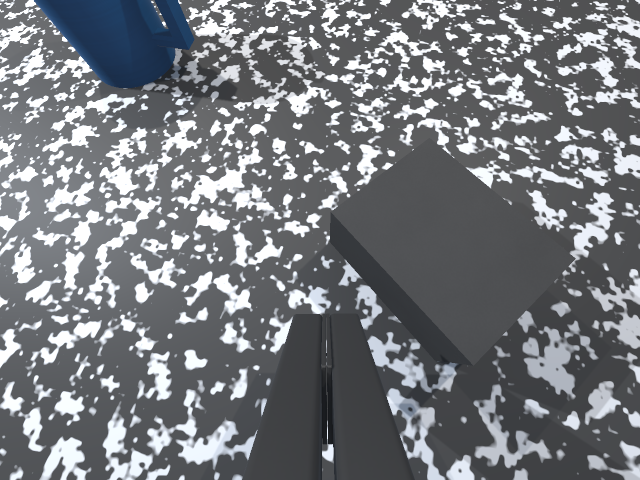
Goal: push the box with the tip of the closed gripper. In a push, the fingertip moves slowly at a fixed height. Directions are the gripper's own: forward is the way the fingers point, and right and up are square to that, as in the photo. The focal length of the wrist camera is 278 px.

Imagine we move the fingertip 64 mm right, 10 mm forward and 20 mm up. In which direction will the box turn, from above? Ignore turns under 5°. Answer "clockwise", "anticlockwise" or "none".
anticlockwise

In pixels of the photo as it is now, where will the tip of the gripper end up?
(465, 287)

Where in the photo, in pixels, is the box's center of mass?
(432, 248)

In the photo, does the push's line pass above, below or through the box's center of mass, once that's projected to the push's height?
Below it

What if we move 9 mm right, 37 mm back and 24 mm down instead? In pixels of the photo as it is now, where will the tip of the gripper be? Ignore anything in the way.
(356, 466)

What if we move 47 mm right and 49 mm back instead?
(512, 423)
